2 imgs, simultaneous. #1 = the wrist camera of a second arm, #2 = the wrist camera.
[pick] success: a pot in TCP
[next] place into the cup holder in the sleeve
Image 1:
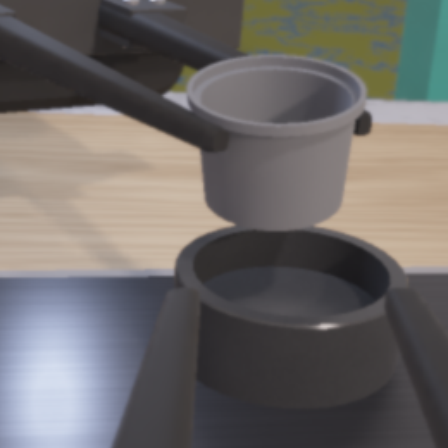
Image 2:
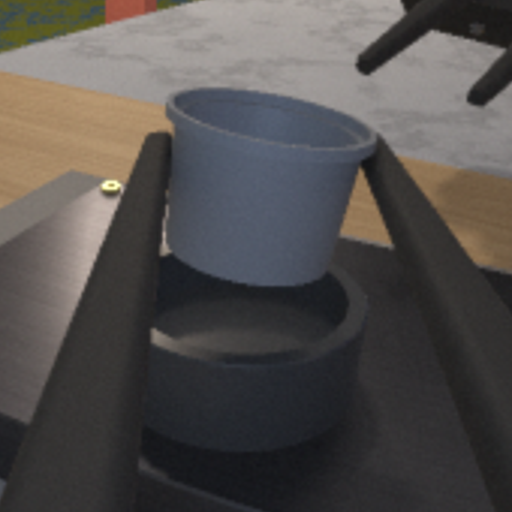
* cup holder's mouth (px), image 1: [291, 268]
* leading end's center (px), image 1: [273, 195]
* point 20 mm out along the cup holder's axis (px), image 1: [300, 174]
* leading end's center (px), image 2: [247, 248]
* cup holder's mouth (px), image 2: [239, 292]
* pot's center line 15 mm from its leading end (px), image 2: [263, 162]
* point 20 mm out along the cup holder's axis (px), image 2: [247, 190]
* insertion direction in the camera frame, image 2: [-0.05, 0.95, 0.31]
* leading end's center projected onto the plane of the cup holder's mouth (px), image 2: [242, 315]
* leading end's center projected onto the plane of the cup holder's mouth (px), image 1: [268, 254]
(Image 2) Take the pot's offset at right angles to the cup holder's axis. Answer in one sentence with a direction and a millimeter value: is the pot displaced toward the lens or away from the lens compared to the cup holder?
It is displaced 7.6 mm toward the lens.
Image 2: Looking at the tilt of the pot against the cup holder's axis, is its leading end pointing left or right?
left
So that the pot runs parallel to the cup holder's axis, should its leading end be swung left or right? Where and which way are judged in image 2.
right
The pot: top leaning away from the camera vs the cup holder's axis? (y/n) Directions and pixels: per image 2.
yes
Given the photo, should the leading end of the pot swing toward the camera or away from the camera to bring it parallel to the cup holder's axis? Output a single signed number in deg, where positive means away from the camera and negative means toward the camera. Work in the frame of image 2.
4
